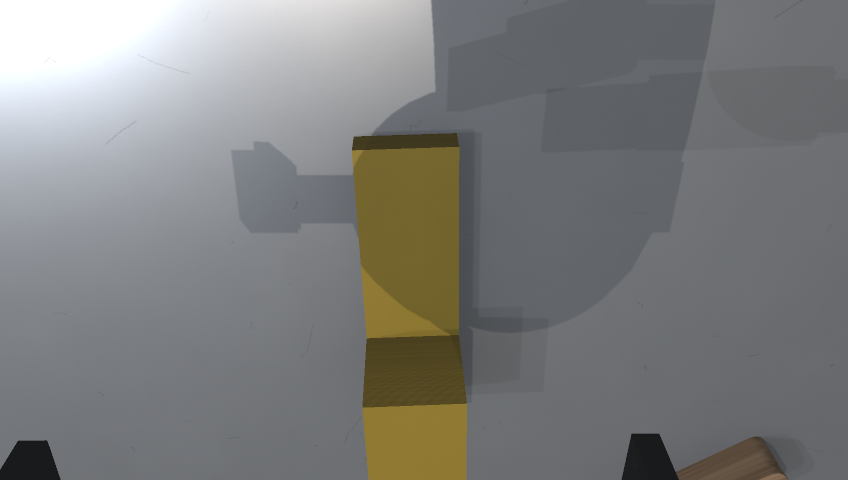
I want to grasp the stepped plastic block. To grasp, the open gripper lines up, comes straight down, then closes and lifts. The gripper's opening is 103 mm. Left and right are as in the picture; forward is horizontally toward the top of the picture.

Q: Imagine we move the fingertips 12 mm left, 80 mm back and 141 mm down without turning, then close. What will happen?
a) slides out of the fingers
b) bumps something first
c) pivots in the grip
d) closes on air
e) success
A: e

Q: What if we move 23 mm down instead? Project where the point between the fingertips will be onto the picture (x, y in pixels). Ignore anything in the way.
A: (352, 392)

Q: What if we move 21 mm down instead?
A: (352, 397)

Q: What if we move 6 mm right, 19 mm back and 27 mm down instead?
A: (386, 439)

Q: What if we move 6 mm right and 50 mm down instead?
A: (383, 317)
